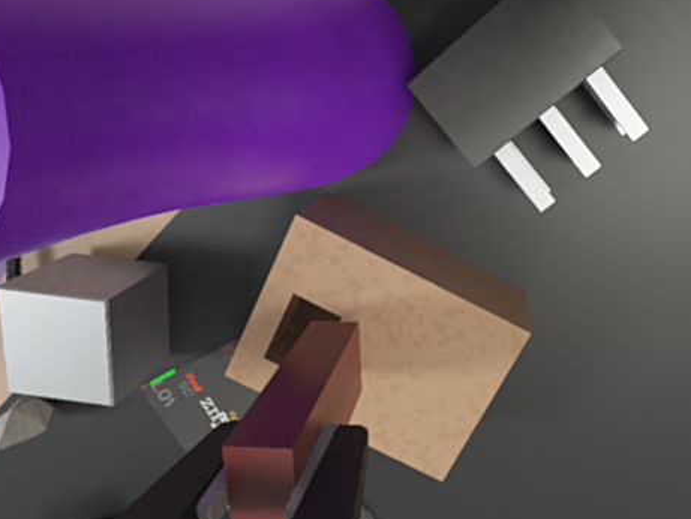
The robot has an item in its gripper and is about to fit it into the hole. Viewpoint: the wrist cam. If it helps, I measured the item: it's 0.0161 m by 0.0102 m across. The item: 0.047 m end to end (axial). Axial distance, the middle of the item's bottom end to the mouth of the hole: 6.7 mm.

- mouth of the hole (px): (302, 337)
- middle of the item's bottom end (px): (337, 356)
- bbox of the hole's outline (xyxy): [263, 293, 341, 381]
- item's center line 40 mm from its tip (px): (277, 467)
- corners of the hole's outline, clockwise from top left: (293, 293), (341, 317), (310, 381), (263, 357)
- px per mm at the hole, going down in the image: 4.1
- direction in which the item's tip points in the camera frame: [0.08, -0.28, 0.96]
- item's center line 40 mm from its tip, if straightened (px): (276, 467)
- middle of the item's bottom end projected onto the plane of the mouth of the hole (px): (344, 343)

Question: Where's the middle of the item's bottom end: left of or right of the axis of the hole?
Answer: right

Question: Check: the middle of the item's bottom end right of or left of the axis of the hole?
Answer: right

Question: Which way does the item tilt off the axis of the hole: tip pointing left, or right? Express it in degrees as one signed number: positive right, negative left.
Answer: -0.1

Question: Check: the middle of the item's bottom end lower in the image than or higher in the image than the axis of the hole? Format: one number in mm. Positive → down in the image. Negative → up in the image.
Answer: 1

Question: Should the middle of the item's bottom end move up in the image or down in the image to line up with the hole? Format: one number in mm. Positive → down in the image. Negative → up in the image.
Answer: -1

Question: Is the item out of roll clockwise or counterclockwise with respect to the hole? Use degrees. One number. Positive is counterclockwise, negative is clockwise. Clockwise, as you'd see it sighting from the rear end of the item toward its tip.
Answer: 27.1
